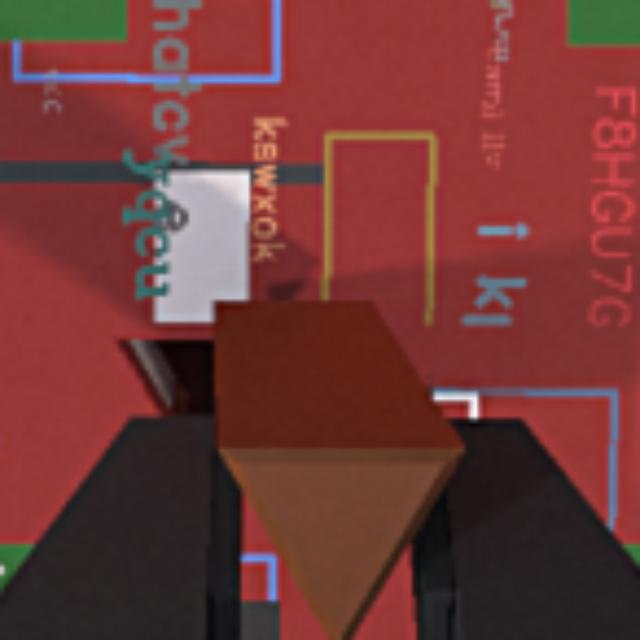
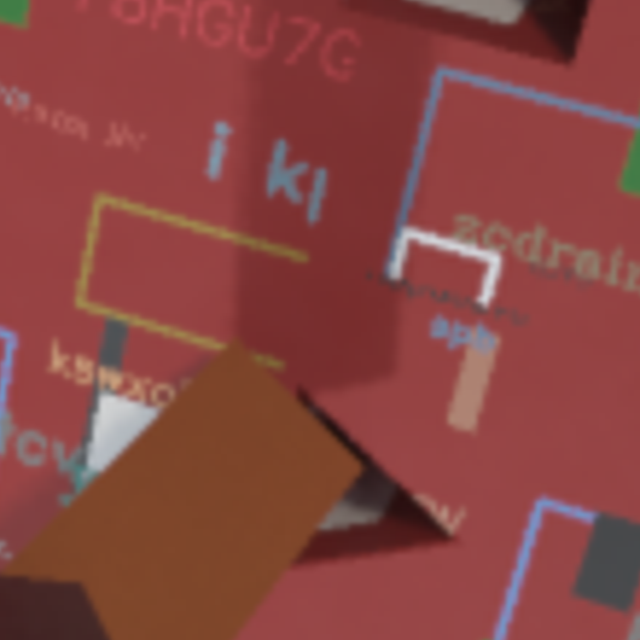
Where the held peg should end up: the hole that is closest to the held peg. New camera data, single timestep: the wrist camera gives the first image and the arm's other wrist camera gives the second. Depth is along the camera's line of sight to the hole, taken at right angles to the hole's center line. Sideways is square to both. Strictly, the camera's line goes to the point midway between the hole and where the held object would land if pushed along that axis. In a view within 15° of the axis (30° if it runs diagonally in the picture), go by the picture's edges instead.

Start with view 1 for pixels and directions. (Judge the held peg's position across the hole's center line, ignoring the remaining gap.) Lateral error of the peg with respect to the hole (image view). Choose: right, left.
Right
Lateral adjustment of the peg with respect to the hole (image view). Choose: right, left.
Left
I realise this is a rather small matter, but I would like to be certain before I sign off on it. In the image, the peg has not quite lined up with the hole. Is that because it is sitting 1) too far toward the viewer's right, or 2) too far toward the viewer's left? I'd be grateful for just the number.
1
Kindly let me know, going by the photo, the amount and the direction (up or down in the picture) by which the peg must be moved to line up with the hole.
Down, 6.0 mm
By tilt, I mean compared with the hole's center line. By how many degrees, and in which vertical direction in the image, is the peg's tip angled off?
3.6° down
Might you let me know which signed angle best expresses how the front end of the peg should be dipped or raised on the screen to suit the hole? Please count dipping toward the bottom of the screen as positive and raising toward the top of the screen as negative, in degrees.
-3.6°
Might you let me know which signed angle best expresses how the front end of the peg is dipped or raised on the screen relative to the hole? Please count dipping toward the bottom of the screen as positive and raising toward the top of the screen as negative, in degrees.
+3.6°
